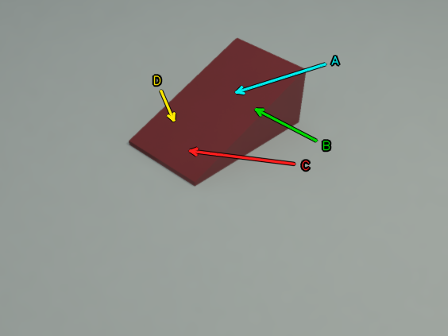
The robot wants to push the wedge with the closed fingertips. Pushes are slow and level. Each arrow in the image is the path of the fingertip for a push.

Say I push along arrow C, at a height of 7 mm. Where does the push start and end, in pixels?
From [294, 163] to [190, 150]

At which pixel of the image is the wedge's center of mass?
[231, 107]

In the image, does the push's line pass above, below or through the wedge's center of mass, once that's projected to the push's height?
Below it

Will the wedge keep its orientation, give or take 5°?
No.
